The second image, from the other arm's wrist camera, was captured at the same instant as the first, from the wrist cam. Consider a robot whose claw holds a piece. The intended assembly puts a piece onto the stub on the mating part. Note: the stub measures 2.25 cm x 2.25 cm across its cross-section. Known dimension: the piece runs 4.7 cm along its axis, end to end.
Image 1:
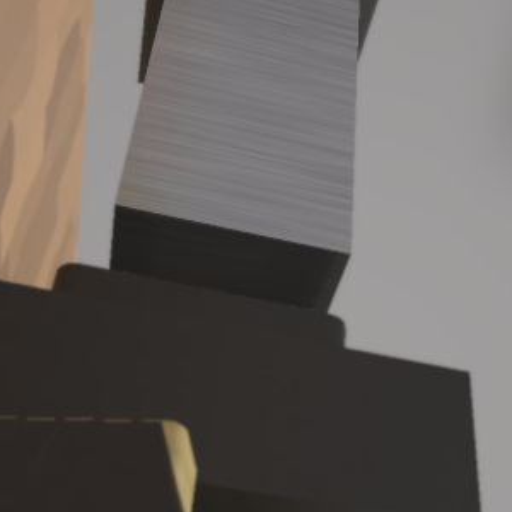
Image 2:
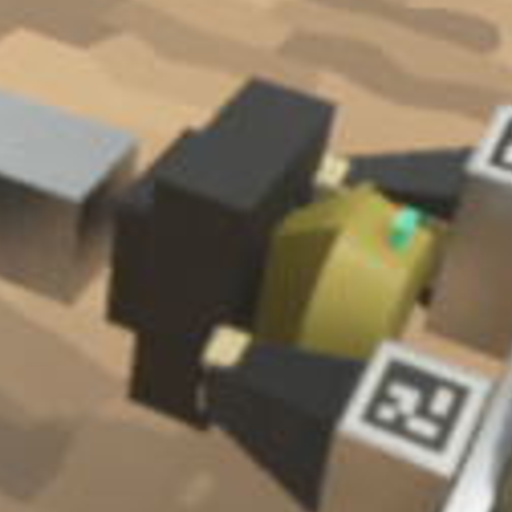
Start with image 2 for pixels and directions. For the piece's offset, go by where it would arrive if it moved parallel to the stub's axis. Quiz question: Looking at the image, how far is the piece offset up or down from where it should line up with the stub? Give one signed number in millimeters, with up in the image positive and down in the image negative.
+2 mm
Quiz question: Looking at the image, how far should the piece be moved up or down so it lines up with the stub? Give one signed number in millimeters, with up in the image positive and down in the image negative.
-2 mm
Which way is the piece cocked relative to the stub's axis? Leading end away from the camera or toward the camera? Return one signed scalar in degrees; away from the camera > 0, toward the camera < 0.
1
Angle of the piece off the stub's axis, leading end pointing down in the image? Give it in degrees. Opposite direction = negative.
-1
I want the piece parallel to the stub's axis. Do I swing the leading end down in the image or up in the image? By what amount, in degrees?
Down, 1°
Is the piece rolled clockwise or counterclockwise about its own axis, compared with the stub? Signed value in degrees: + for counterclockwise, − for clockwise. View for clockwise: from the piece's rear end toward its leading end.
0
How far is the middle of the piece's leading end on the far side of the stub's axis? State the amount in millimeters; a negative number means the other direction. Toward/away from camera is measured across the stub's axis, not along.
5
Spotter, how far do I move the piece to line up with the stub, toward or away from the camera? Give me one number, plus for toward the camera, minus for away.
+5 mm
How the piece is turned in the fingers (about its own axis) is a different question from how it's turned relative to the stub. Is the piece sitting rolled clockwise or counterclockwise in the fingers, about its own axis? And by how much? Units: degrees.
Clockwise, 15°
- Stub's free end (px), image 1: (217, 305)
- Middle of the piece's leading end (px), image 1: (188, 374)
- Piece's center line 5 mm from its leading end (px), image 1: (182, 413)
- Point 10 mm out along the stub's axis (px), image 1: (206, 383)
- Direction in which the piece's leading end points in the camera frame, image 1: [0.03, -0.81, 0.59]
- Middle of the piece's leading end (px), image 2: (146, 223)
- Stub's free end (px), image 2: (105, 222)
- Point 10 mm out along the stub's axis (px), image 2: (157, 241)
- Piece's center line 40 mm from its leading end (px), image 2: (361, 305)
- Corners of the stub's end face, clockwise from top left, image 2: (139, 136), (128, 240), (71, 307), (79, 201)
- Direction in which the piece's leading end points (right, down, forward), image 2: [-0.87, -0.37, 0.32]
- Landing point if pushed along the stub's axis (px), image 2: (118, 214)
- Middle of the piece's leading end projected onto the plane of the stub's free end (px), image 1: (194, 333)
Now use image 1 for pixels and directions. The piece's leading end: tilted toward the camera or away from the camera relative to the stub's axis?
Away
